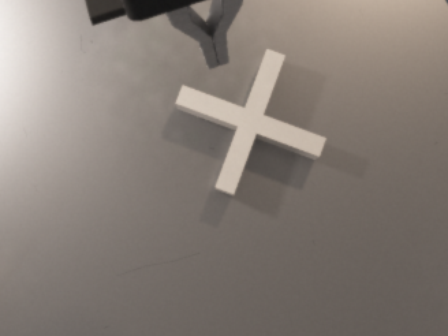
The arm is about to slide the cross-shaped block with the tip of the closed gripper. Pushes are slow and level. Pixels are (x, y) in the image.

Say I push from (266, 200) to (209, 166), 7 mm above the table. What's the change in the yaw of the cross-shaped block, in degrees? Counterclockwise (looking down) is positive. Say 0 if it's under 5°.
-38
